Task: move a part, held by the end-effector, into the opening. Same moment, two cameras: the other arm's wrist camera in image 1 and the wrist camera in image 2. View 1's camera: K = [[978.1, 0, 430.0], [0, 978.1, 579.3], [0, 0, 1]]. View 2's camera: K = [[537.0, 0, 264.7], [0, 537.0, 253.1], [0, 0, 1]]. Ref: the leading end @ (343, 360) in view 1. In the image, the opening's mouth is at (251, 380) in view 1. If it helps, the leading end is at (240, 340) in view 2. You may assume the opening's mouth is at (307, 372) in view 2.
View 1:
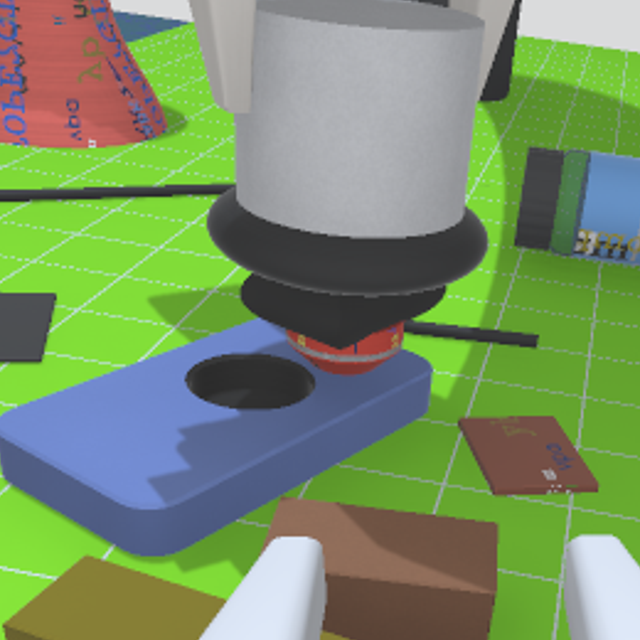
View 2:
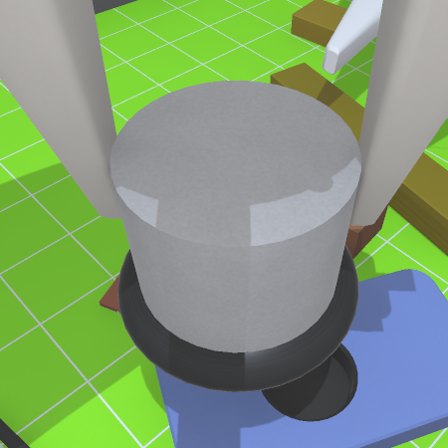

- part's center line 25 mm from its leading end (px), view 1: (348, 249)
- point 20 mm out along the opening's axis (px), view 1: (250, 292)
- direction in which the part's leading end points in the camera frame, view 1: [-0.10, 0.80, 0.59]
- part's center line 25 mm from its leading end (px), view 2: (239, 289)
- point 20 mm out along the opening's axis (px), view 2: (314, 335)
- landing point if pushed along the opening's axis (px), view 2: (240, 348)
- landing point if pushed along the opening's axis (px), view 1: (342, 379)
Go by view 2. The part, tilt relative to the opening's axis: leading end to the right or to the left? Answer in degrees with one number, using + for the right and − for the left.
0
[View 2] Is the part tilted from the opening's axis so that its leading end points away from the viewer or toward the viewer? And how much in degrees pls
1° away
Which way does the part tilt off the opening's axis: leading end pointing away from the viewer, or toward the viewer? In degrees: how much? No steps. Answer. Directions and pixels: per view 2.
1° away
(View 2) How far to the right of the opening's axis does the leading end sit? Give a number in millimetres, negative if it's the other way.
-20
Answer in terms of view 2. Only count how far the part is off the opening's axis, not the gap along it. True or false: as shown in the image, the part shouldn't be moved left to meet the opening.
True
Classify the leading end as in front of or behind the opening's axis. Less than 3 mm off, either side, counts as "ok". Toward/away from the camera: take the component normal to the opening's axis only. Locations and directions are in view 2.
behind
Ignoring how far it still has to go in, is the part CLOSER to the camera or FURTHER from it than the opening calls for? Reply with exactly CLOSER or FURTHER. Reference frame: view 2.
FURTHER
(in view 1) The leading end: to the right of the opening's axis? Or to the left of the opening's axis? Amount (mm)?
20 mm right
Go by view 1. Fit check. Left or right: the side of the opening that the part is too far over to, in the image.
Right
